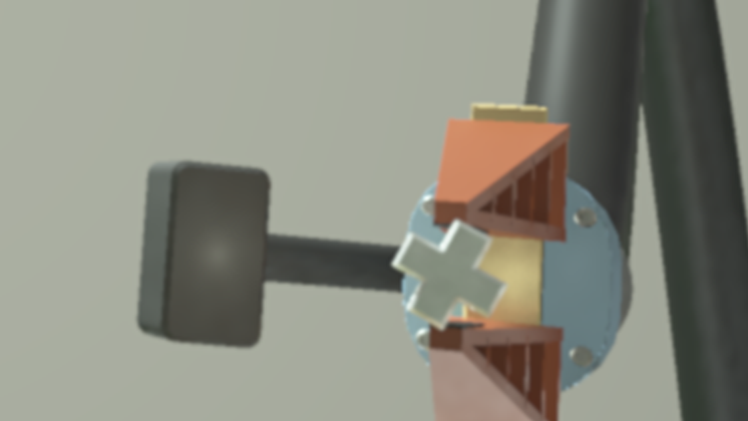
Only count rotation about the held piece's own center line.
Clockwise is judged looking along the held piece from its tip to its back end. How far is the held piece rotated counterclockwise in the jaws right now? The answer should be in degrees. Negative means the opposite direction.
-25
